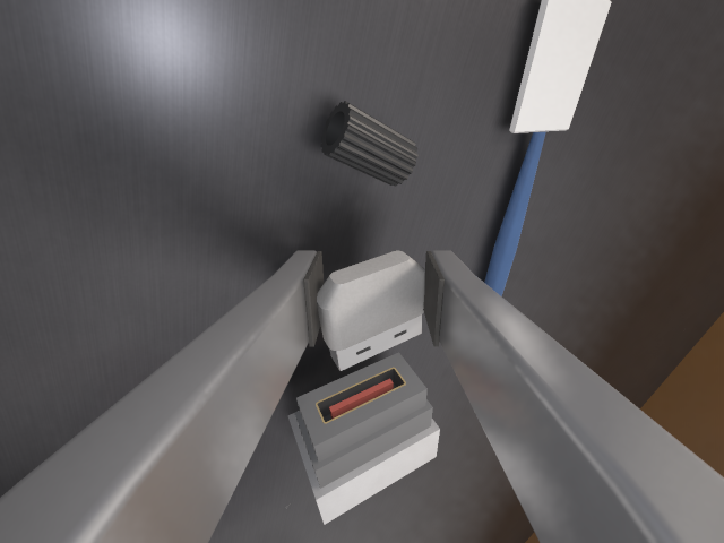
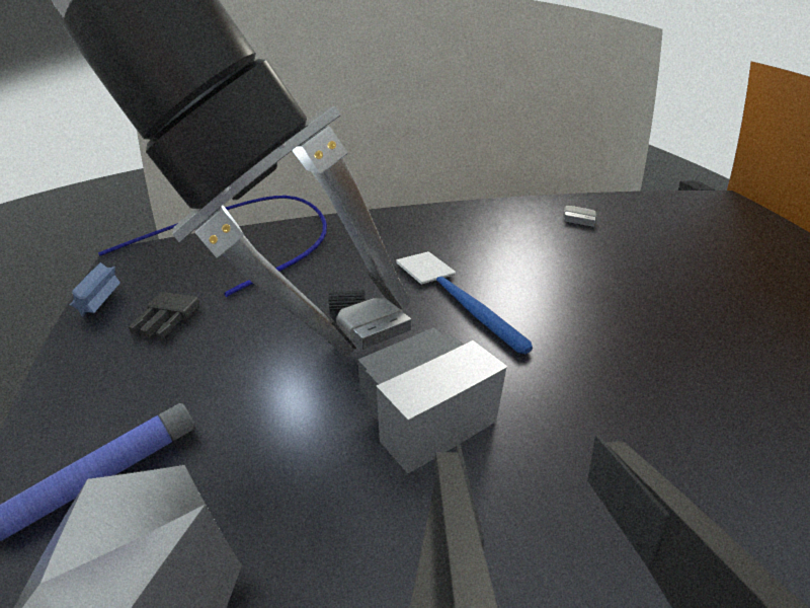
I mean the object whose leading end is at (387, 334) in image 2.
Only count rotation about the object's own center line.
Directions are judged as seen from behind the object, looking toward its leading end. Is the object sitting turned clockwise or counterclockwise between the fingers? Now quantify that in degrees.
29 degrees counterclockwise
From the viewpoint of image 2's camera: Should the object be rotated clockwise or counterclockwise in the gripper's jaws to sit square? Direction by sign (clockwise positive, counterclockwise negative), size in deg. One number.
-29
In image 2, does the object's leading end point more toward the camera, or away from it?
Toward
